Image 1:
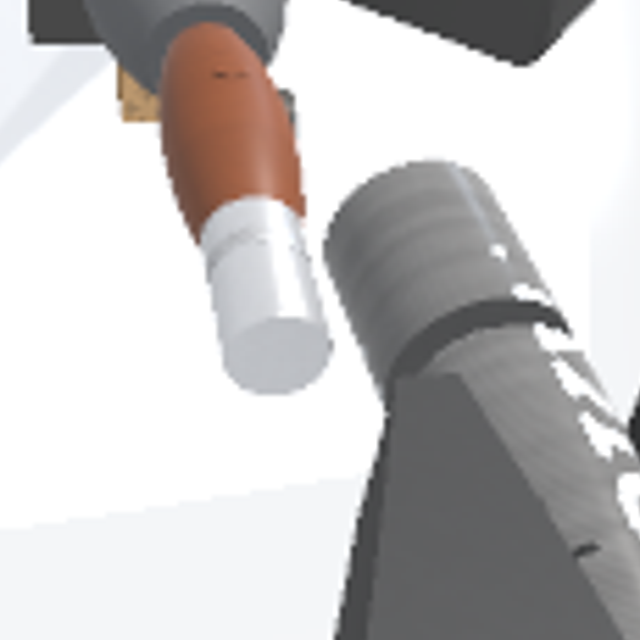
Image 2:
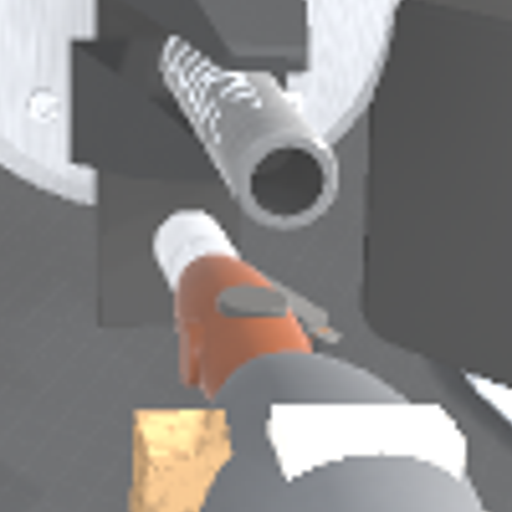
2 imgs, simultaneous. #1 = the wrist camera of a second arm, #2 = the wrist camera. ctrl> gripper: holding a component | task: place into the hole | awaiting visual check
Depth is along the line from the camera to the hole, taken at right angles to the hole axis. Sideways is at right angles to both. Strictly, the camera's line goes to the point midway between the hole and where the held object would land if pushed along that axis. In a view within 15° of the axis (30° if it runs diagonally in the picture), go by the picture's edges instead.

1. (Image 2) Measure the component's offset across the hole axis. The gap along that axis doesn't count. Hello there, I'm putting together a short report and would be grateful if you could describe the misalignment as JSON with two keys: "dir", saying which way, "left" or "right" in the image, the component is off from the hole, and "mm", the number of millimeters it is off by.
{"dir": "left", "mm": 11.2}

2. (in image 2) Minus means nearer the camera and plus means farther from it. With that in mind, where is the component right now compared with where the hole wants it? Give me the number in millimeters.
+0.8 mm

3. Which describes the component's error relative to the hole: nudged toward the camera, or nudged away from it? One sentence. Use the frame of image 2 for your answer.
It's nudged away from the camera.

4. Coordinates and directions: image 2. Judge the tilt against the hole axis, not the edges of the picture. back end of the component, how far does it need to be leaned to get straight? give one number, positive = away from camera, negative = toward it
+5°

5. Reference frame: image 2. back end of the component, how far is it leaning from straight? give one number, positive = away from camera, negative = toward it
-5°

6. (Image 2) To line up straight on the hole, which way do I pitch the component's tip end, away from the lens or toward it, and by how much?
Toward the lens, 5°

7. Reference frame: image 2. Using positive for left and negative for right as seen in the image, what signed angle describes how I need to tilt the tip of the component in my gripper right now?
-2°
